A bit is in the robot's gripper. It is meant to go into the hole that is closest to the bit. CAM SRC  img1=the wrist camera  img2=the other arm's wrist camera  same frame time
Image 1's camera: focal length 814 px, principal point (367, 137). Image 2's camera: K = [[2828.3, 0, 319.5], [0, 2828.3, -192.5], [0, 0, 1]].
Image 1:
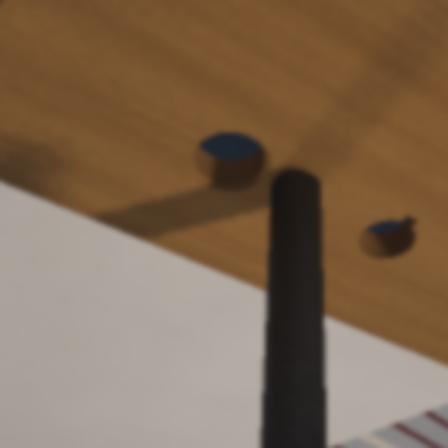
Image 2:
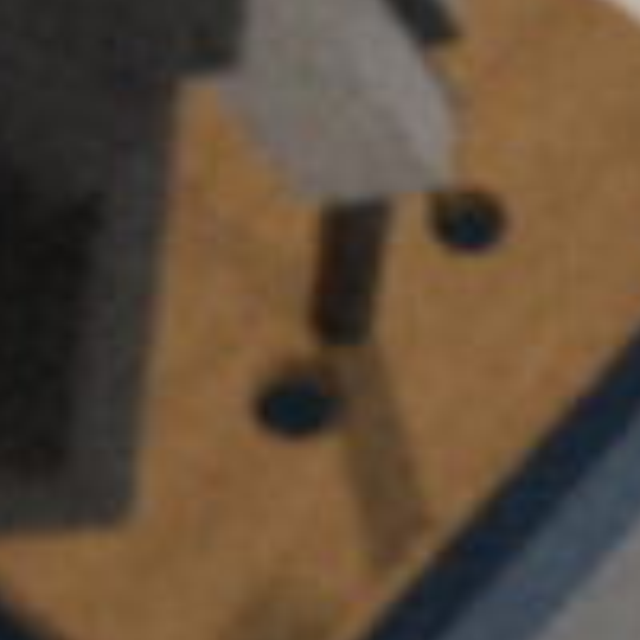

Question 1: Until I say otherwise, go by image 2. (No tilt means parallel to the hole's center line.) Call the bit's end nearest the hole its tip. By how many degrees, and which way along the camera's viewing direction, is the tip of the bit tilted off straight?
3° away from the camera
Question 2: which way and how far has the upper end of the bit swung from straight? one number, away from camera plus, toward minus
-3°
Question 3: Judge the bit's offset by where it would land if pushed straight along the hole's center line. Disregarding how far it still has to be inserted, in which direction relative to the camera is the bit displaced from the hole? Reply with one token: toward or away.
away
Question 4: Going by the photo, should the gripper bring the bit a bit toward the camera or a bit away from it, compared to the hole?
A bit toward the camera, 6.3 mm.
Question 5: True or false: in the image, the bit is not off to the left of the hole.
True
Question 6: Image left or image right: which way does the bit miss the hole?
Image right
